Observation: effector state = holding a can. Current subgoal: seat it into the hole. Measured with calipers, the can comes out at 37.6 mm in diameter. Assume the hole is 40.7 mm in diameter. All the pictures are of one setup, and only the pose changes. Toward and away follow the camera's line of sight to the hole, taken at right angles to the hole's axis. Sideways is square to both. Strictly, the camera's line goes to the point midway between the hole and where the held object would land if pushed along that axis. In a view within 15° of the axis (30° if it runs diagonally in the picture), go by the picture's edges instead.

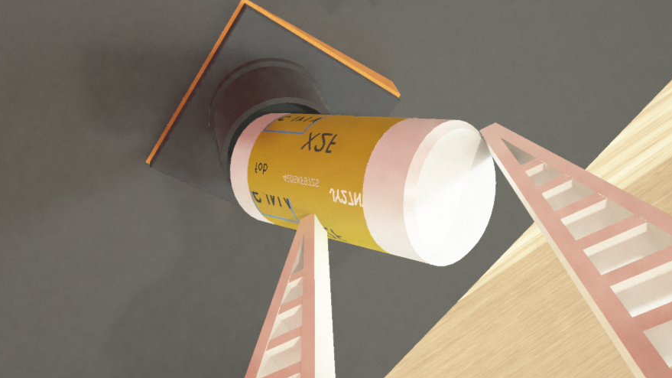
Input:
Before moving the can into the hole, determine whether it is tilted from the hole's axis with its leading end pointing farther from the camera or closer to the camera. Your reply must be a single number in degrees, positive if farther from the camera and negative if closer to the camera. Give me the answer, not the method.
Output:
10
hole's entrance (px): [283, 154]
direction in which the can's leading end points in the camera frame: [-0.65, -0.13, 0.75]

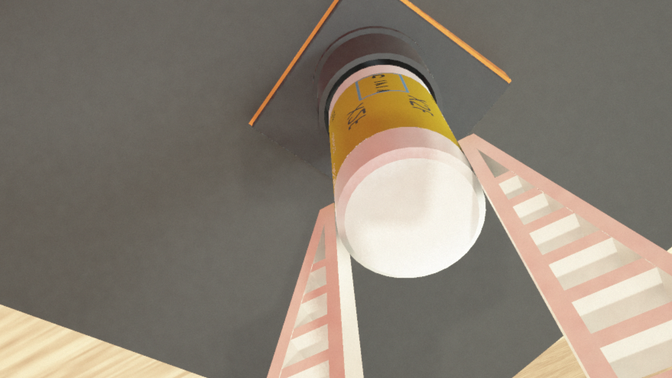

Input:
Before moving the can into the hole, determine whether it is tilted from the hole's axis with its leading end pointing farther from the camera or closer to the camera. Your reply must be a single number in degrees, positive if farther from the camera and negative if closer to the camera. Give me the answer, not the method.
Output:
0
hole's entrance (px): [380, 114]
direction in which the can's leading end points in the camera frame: [0.00, -0.46, 0.89]

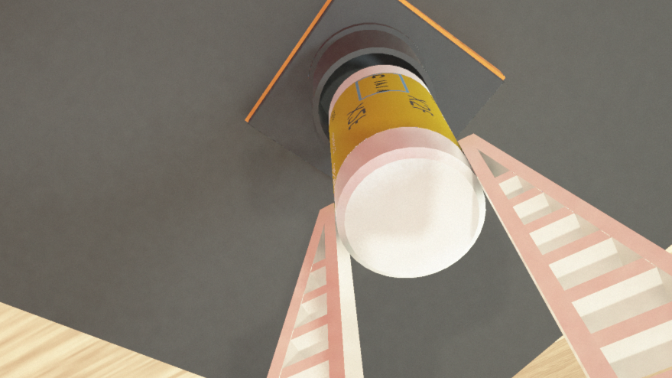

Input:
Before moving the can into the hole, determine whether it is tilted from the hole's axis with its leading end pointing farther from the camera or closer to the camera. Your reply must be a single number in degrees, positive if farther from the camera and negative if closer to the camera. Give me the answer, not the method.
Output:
-1
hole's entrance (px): [374, 109]
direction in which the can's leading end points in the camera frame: [0.00, -0.46, 0.89]

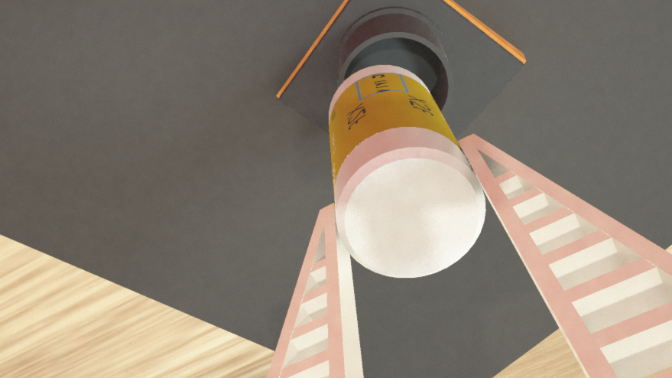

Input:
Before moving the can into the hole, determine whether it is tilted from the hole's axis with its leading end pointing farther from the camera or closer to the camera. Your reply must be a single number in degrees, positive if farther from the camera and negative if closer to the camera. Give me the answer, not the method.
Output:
1
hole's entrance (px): [394, 90]
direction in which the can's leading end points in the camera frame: [0.00, -0.46, 0.89]

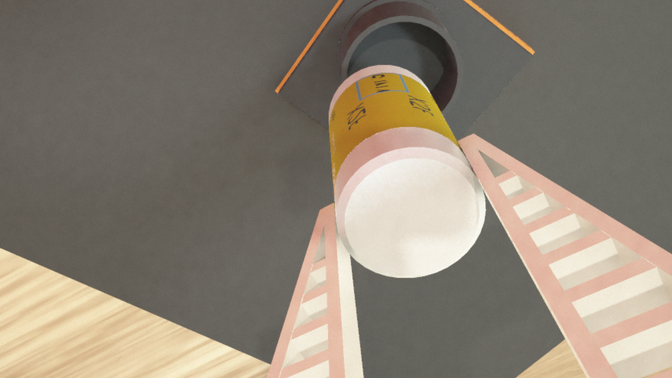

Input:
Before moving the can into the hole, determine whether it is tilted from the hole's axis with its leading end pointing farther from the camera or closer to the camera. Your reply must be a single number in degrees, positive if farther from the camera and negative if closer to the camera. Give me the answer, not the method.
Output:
-1
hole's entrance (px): [401, 77]
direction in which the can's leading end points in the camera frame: [0.00, -0.46, 0.89]

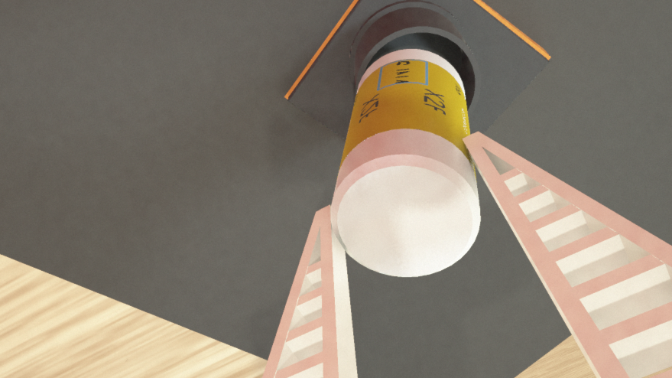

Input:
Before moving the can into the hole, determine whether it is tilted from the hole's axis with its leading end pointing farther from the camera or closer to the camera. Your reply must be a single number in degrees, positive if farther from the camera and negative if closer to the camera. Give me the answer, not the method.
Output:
-2
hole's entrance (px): [417, 89]
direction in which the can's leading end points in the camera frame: [0.15, -0.54, 0.83]

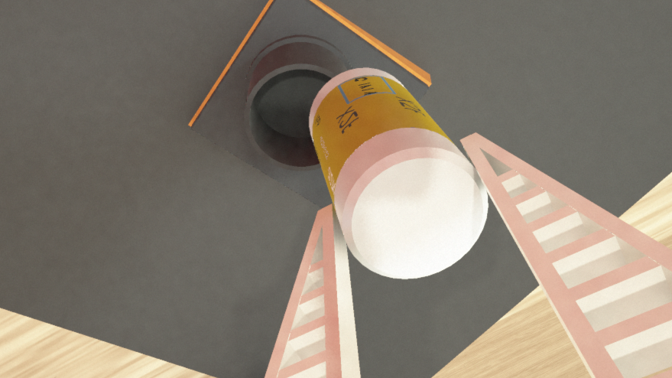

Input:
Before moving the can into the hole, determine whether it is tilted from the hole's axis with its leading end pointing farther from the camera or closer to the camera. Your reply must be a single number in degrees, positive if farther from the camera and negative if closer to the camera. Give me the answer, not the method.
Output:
2
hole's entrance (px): [301, 119]
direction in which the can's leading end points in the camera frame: [-0.11, -0.45, 0.89]

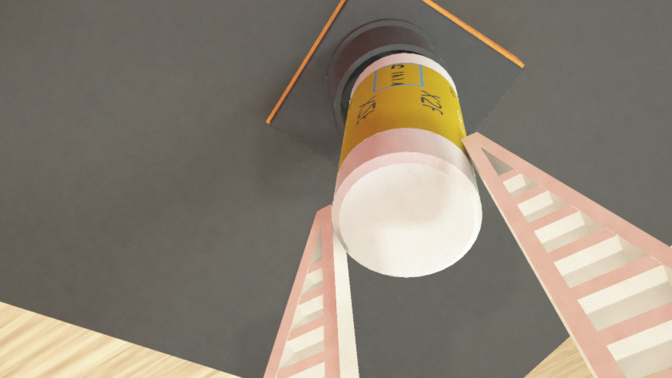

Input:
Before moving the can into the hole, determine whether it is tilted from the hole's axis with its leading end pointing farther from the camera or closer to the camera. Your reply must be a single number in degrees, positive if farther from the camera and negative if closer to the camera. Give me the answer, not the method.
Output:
-1
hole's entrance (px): [396, 105]
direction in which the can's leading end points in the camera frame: [0.12, -0.52, 0.85]
